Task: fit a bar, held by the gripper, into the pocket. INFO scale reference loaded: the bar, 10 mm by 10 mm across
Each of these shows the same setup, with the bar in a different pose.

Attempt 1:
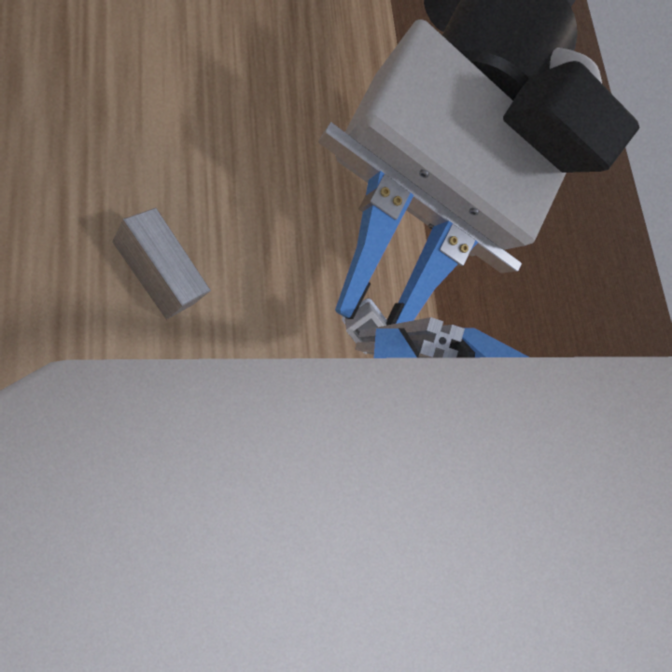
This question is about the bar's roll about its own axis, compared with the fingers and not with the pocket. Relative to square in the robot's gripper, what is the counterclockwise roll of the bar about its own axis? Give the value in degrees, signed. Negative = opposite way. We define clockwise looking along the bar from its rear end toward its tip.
-18
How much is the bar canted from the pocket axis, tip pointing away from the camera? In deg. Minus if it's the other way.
17
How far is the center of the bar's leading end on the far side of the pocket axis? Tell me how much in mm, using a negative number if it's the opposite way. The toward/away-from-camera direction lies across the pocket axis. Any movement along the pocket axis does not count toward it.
3
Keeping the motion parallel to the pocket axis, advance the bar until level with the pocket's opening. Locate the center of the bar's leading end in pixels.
(366, 340)
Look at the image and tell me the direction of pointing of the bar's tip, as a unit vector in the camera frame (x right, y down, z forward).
[-0.14, 0.02, 0.99]

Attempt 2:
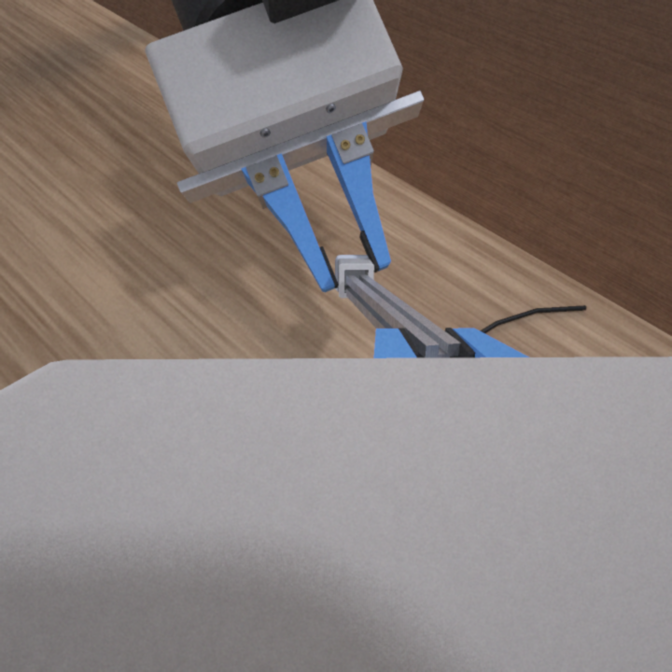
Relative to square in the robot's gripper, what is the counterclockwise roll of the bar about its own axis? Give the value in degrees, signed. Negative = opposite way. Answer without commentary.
0
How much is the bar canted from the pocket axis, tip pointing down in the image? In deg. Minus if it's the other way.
-2
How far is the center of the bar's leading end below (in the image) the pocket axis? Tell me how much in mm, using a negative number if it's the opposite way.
2
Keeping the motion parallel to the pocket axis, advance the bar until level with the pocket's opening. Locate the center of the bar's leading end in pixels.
(356, 285)
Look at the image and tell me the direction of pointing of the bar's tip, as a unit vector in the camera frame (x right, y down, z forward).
[-0.20, -0.34, 0.92]

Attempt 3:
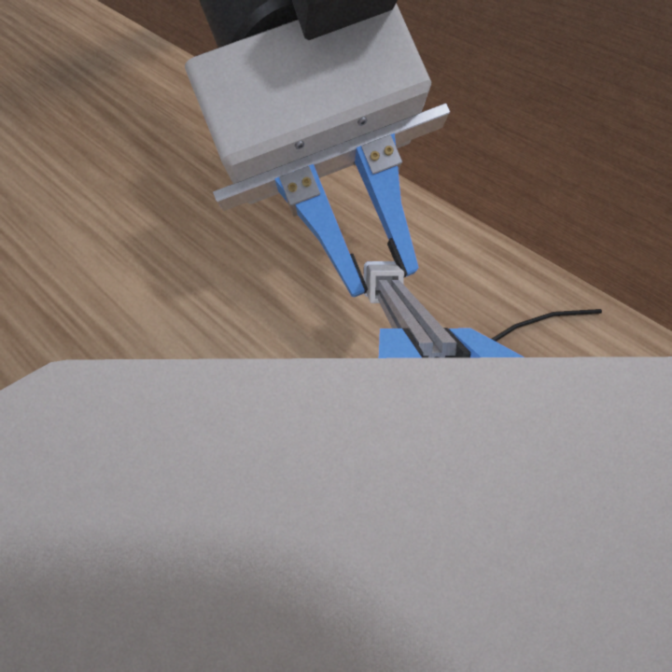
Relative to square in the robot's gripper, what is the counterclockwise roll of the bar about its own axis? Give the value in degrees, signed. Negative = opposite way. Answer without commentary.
0
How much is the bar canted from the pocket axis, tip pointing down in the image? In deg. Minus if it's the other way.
0
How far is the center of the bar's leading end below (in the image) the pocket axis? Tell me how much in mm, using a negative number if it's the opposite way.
0
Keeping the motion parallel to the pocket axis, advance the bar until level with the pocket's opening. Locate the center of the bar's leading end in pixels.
(386, 287)
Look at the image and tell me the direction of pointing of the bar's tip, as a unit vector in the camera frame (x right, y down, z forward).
[-0.01, -0.31, 0.95]

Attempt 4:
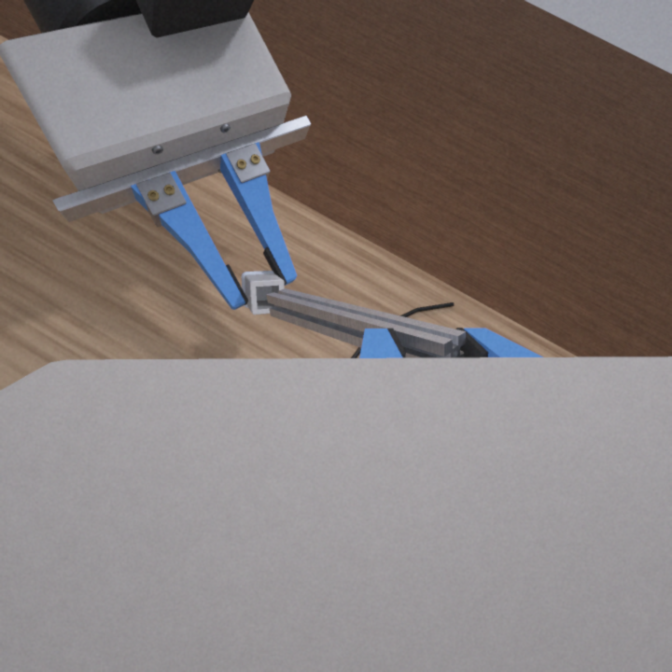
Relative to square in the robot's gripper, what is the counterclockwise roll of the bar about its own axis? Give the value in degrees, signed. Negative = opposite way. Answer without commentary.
9
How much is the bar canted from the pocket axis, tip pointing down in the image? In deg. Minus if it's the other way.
1
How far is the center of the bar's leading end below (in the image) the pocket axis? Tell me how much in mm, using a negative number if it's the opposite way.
-2
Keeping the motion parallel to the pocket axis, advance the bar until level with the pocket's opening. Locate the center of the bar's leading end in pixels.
(268, 293)
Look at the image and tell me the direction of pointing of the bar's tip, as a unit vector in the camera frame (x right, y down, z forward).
[-0.64, -0.22, 0.74]
